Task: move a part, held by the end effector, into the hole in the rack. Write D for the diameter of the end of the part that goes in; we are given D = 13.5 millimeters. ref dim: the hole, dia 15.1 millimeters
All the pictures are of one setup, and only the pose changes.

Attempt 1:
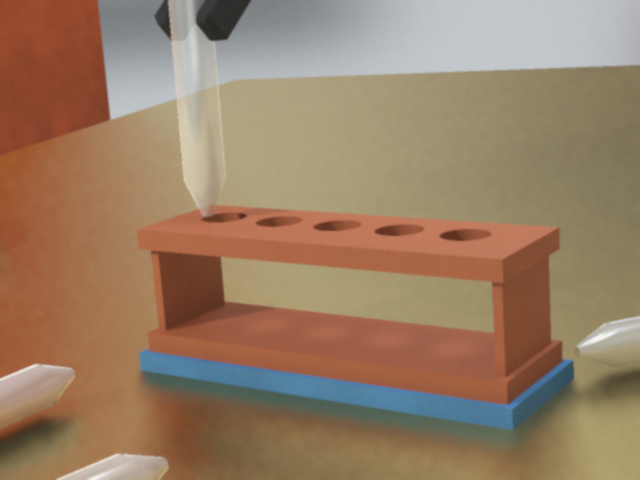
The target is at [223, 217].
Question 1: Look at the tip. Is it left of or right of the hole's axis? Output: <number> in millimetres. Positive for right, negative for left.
-5.1
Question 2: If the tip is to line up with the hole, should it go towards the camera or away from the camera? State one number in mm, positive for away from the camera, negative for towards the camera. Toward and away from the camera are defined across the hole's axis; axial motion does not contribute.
+2.2
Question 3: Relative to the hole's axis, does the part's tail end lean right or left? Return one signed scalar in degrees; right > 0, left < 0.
0
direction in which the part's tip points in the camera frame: [0.07, 0.98, 0.18]

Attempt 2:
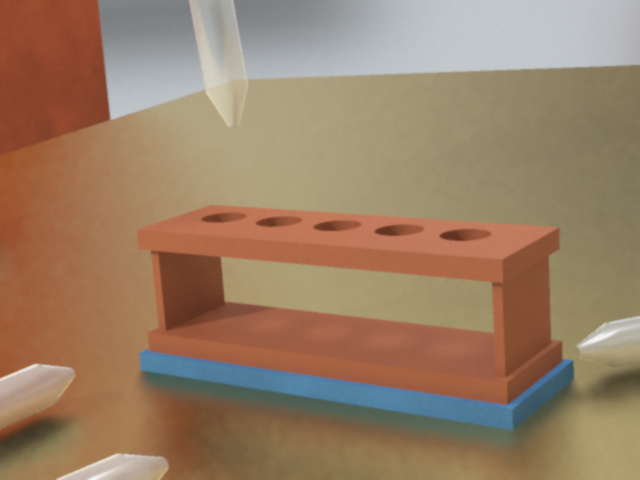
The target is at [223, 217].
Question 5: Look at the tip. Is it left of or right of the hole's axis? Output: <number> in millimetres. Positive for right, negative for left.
+5.8
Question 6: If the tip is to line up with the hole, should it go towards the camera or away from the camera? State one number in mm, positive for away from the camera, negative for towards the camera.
+1.5
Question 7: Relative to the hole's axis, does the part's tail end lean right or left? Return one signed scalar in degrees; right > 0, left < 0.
-5
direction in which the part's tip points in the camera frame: [0.16, 0.96, 0.21]

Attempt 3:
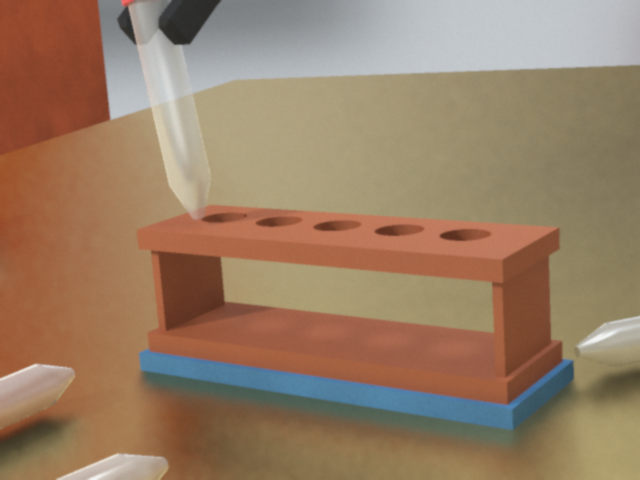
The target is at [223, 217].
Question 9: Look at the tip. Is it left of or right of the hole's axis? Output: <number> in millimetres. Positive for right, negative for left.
-8.1
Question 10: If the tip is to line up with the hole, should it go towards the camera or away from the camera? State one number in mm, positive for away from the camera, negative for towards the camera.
+10.2
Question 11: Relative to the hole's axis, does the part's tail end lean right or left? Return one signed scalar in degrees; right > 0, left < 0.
-8
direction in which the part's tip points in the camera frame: [0.21, 0.97, 0.08]

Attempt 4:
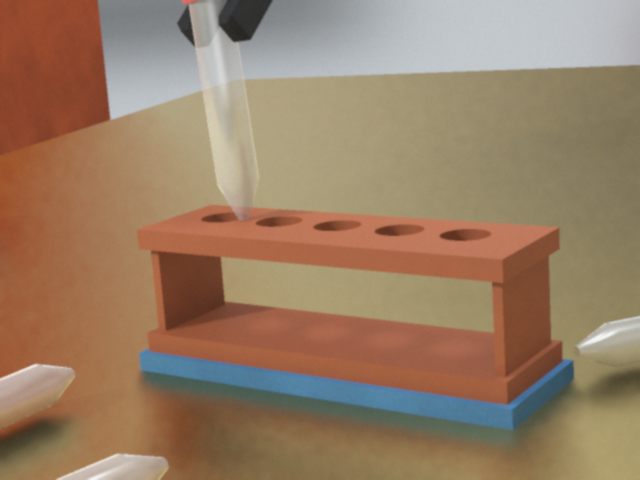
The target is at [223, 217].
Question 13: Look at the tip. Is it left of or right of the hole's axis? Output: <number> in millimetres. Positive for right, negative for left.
+6.6
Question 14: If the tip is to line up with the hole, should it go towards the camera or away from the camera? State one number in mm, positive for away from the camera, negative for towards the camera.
+6.7
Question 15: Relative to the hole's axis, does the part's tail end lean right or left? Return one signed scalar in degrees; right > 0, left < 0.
-4
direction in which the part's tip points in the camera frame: [0.14, 0.98, 0.16]

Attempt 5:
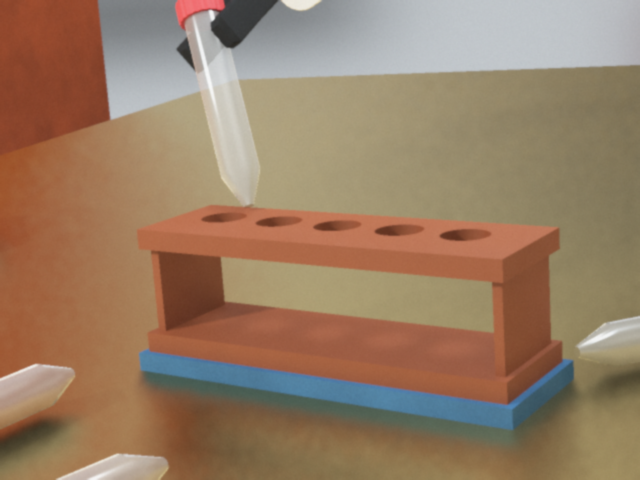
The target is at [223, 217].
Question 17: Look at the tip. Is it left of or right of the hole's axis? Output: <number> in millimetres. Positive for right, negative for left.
+8.6
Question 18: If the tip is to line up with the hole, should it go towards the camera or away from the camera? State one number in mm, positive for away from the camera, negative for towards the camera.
-8.0
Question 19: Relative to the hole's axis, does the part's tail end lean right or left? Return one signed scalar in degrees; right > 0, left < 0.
-8
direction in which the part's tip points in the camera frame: [0.24, 0.93, -0.28]
